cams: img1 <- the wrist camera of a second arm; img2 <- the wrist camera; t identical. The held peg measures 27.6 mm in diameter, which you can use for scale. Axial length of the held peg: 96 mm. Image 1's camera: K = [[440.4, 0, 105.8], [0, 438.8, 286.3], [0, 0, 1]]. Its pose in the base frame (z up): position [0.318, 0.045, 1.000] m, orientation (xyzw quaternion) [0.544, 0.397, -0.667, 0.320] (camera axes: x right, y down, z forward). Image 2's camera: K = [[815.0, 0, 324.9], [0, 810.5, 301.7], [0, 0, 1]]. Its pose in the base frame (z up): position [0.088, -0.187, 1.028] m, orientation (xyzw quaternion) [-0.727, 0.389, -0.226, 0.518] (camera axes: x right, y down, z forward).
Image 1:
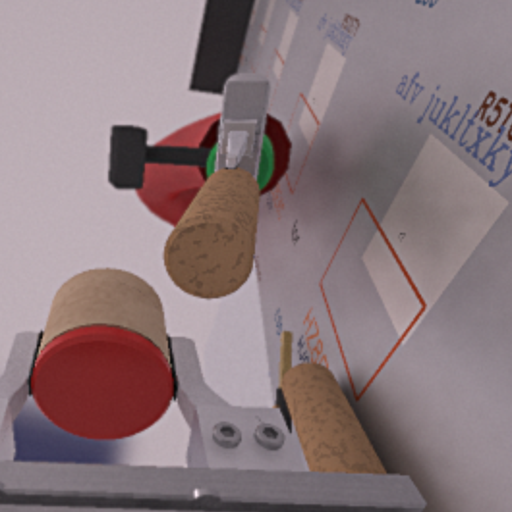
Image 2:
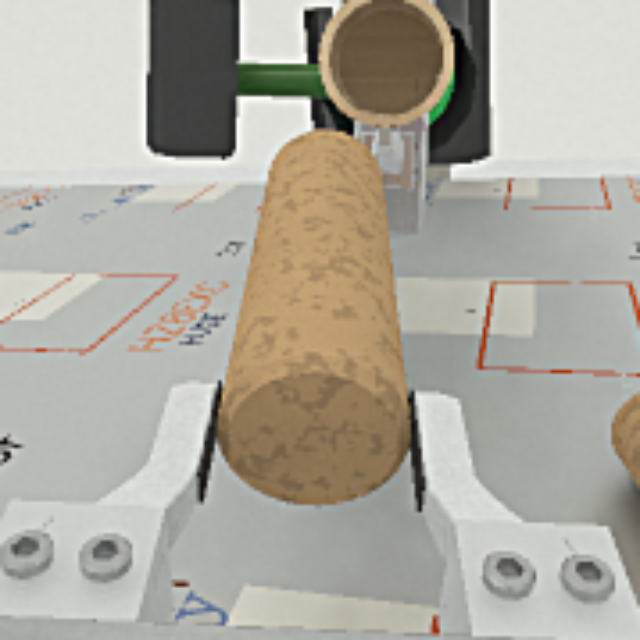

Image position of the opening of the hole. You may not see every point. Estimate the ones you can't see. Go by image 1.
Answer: (106, 317)
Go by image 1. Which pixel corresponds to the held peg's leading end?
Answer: (206, 260)
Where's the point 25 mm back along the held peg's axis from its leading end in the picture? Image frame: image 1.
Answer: (215, 236)
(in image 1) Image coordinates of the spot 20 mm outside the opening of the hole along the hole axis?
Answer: (109, 284)
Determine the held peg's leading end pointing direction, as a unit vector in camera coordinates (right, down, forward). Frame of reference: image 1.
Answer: [-0.32, 0.39, -0.86]
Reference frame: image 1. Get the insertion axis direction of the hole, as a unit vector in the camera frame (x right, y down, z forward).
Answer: [-0.04, 0.51, -0.86]
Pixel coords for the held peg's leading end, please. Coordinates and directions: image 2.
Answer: (325, 182)
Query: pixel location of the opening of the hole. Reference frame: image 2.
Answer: (386, 58)
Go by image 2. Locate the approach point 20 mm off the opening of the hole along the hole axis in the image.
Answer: (383, 54)
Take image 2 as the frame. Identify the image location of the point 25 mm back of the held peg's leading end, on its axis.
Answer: (323, 226)
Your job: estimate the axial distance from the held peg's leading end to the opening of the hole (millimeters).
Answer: 14.7
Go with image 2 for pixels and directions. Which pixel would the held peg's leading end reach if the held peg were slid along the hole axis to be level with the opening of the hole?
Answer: (331, 177)
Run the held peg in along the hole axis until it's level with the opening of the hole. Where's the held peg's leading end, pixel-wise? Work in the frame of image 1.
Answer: (214, 284)
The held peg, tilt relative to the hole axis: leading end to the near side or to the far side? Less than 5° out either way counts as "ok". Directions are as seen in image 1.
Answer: Near side
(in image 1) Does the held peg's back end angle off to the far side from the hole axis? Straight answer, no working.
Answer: Yes
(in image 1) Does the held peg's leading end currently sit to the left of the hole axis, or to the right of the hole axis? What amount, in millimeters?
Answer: 31.5 mm right
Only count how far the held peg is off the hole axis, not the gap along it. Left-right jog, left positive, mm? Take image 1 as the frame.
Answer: 31.5 mm
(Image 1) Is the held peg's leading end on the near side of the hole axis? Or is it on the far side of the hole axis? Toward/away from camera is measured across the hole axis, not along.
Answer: Near side
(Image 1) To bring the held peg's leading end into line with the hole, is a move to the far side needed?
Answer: Yes
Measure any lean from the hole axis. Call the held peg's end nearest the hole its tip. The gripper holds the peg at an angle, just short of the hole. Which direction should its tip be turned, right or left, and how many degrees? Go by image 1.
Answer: Right, 15 degrees
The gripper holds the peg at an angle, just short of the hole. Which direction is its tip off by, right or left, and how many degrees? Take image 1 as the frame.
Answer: Left, 15 degrees
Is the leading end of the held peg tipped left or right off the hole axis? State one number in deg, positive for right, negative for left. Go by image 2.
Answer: -5
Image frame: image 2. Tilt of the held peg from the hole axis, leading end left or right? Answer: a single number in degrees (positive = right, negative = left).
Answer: -5
